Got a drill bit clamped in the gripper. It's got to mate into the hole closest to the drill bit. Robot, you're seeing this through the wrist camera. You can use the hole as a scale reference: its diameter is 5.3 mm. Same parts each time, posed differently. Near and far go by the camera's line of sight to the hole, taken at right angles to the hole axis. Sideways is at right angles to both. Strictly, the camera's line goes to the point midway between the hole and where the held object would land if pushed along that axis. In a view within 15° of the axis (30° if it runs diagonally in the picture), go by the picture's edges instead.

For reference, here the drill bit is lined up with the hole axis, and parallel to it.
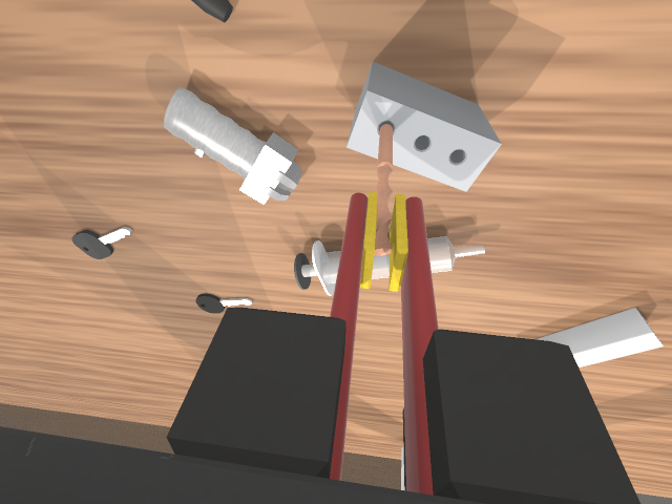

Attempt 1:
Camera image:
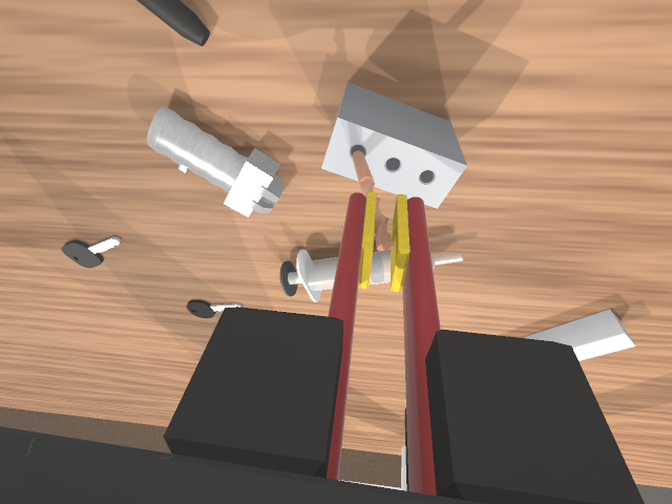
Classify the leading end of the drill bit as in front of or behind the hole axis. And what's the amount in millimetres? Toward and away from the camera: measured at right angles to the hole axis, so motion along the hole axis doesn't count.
behind, 1.3 mm
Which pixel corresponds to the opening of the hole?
(357, 152)
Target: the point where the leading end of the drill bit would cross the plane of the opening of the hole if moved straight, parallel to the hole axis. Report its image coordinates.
(358, 155)

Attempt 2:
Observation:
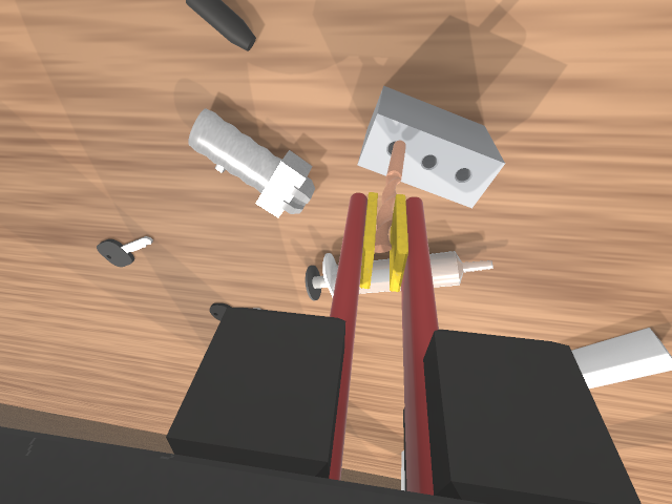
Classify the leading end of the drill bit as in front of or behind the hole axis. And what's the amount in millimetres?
in front, 2.6 mm
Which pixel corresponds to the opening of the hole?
(395, 149)
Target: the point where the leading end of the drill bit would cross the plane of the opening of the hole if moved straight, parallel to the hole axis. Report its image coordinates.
(399, 141)

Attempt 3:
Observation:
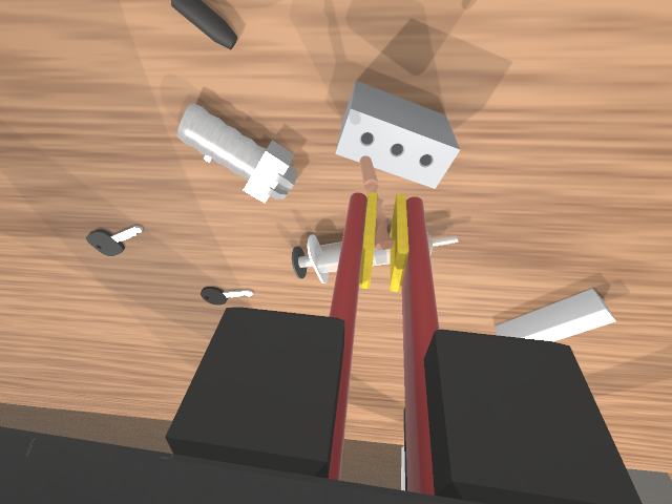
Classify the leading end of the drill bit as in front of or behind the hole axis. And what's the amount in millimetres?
in front, 1.8 mm
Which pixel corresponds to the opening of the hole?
(367, 139)
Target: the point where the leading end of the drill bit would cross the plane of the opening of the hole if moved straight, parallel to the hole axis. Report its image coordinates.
(367, 134)

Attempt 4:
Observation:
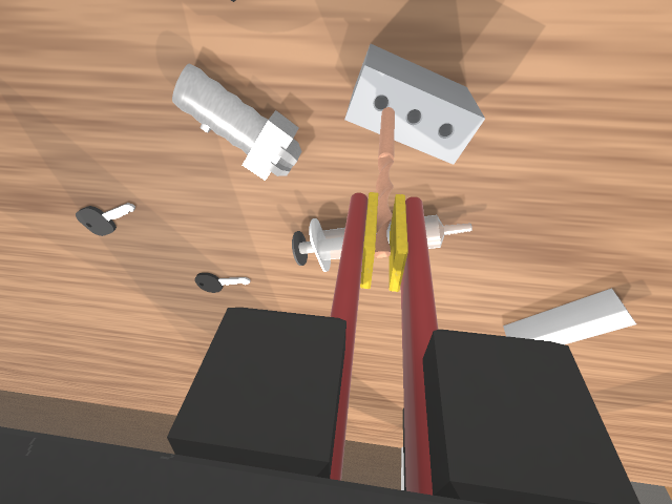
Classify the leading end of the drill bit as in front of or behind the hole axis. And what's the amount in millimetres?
in front, 2.3 mm
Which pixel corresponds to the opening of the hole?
(381, 102)
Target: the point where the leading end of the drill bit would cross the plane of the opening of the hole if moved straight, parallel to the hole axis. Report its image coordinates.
(388, 96)

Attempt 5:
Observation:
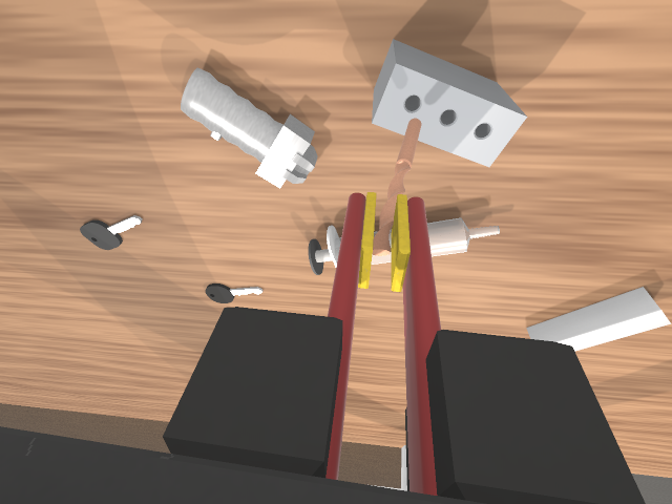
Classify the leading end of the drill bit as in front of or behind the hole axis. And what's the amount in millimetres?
behind, 3.6 mm
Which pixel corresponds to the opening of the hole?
(412, 103)
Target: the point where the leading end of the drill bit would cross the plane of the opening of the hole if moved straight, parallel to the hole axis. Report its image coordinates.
(413, 114)

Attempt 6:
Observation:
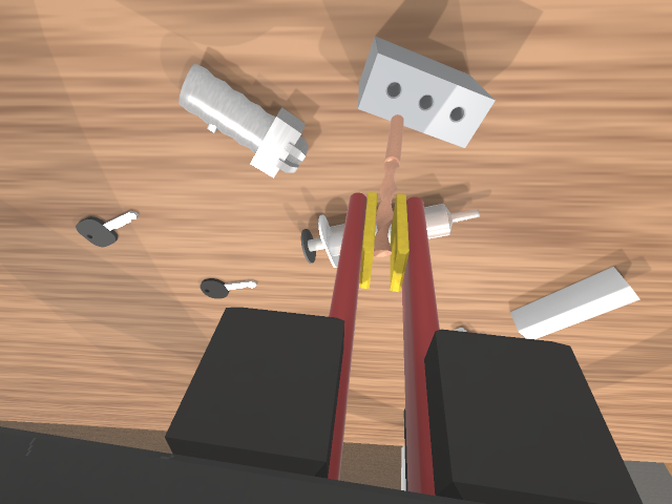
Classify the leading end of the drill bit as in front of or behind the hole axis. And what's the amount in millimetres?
behind, 2.8 mm
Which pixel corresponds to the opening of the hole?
(394, 90)
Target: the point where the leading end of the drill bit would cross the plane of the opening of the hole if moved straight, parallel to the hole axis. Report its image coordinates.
(392, 98)

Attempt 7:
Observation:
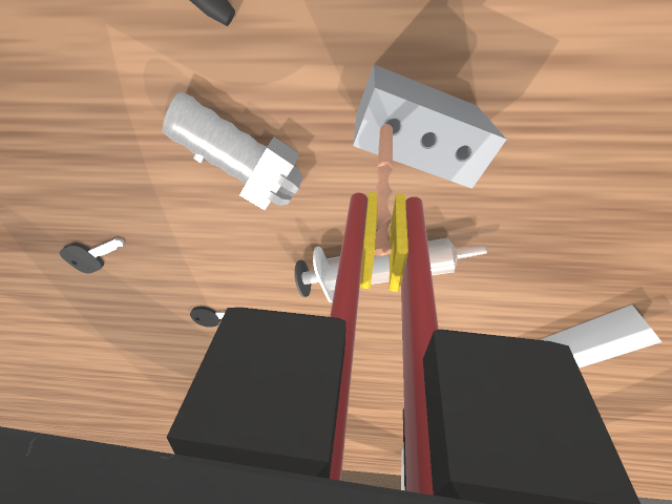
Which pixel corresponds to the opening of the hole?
(393, 126)
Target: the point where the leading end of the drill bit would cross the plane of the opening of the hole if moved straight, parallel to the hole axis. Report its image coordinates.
(386, 128)
